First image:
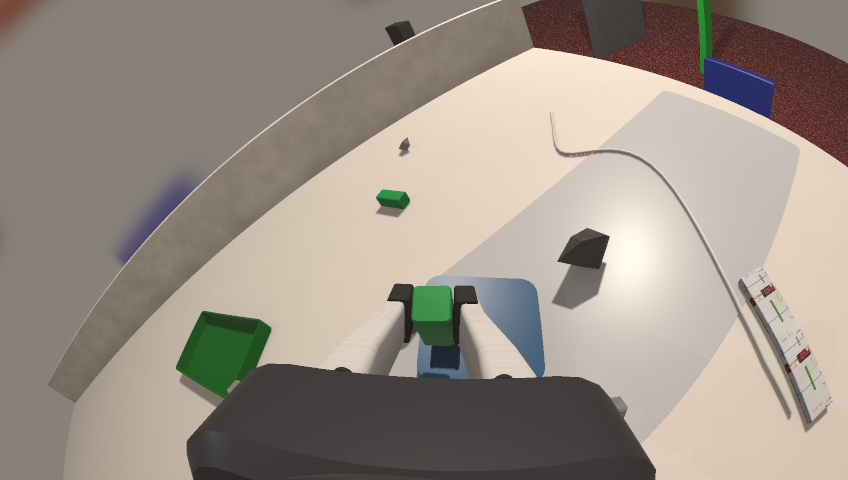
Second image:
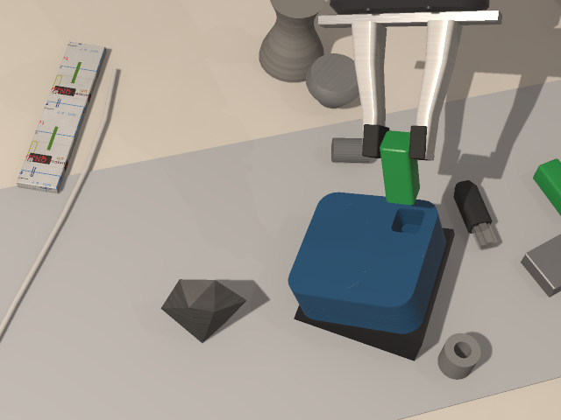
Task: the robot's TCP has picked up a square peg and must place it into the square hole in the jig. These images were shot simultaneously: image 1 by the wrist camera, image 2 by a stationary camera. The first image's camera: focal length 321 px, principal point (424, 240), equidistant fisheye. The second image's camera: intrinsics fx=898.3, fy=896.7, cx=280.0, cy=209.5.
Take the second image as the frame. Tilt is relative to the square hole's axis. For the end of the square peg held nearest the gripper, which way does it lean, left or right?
right

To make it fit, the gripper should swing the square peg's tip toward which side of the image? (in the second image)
Right

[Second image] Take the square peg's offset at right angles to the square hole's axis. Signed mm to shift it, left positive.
2 mm

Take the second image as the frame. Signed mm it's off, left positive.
-2 mm

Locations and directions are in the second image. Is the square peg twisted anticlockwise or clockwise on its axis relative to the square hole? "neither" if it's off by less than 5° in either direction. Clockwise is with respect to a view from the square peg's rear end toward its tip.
neither

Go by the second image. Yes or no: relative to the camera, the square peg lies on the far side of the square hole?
No

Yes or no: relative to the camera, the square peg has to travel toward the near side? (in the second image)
No

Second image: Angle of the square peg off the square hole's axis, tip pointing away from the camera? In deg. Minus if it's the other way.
-6

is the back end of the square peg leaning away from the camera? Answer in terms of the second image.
yes

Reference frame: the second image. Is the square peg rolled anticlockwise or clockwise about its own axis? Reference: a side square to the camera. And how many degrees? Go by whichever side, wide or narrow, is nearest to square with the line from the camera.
19° clockwise
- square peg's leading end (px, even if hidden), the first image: (439, 330)
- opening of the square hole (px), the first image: (445, 356)
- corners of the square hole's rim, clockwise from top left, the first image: (431, 342), (460, 344), (459, 371), (429, 369)
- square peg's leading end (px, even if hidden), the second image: (403, 194)
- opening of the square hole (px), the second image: (408, 220)
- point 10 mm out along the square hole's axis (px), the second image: (404, 210)
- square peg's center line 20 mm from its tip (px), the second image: (400, 169)
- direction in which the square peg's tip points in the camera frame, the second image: [0.17, 0.71, 0.68]
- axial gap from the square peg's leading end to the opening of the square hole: 31 mm
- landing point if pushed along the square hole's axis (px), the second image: (413, 225)
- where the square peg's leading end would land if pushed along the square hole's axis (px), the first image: (438, 351)

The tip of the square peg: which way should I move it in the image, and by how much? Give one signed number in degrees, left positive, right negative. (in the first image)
5°

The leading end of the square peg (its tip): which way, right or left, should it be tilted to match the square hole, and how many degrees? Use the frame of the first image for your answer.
Left, 5°
